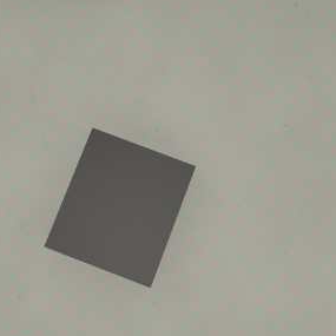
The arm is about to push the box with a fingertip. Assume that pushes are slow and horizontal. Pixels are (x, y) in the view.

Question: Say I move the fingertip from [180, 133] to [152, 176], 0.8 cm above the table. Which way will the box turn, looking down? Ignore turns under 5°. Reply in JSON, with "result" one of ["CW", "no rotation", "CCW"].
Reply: {"result": "no rotation"}
